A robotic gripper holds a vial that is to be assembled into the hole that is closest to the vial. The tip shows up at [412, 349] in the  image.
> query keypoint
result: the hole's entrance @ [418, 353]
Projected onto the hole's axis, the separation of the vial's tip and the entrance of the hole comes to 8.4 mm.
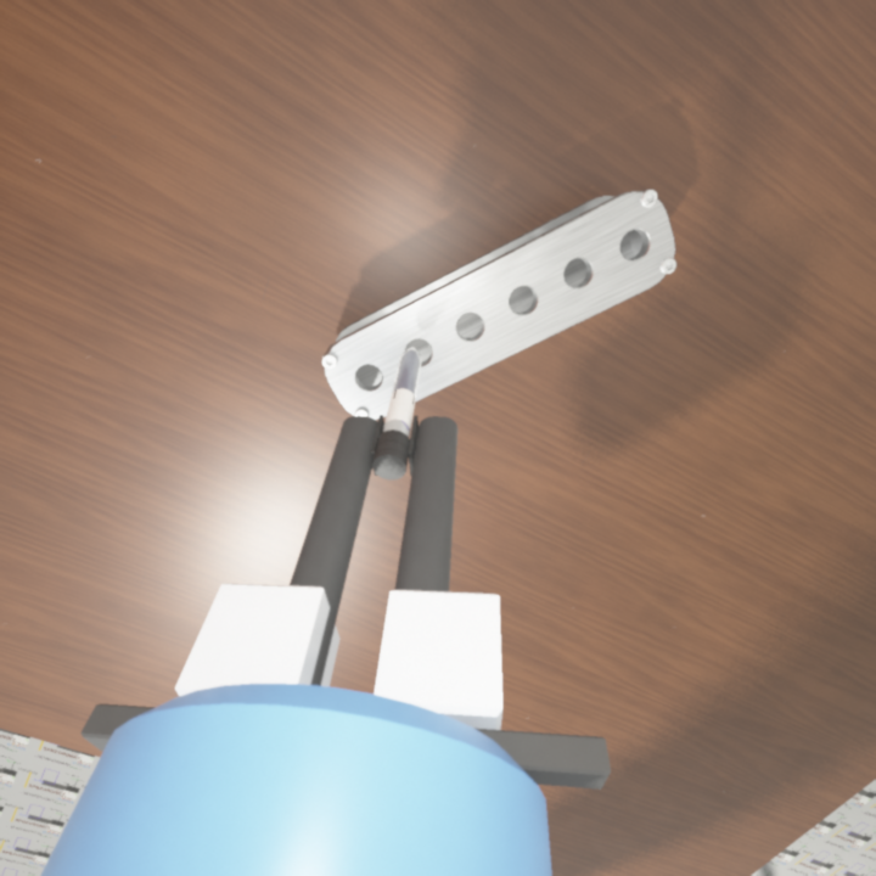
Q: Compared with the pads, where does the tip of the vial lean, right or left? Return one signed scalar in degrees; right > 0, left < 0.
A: 0

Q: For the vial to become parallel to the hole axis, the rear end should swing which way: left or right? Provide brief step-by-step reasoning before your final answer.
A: Tip at [412, 349]
50 mm back along its center line: [396, 430]
If it were straight, that would be at [415, 386]
The difference has a component of 19.4 px left
At about 3.24 px/mm, that's 19.4 / 3.24 = 6.0 mm
Its rear end leans asin(6.0 / 50) = 7° that way, so its tip points right
Final answer: right

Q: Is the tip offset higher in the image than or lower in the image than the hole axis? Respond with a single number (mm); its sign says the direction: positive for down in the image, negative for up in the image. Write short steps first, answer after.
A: Tip at [412, 349], hole at [418, 353]
Gap along the axis ≈ 8.4 mm
Pushed straight in, it lands at [412, 344]
Its miss has a component of 8.3 px up in the image
Scale that way ≈ 2.42 px/mm
Offset = 8.3 / 2.42 = 3.4 mm
Final answer: -3.4

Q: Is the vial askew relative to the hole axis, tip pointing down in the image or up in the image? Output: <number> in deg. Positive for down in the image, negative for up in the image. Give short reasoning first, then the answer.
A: Tip at [412, 349]
50 mm back along its center line: [396, 430]
If it were straight, that would be at [415, 386]
The difference has a component of 46.8 px down in the image
At about 3.06 px/mm, that's 46.8 / 3.06 = 15.3 mm
Its rear end leans asin(15.3 / 50) = 18° that way, so its tip points up in the image
Final answer: -18
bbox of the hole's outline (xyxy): [405, 339, 432, 366]
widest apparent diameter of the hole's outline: 27 px
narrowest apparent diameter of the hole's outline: 26 px
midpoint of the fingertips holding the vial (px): [400, 426]
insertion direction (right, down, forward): [-0.04, -0.39, 0.92]
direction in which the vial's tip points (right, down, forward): [0.08, -0.65, 0.76]
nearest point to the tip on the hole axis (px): [419, 357]
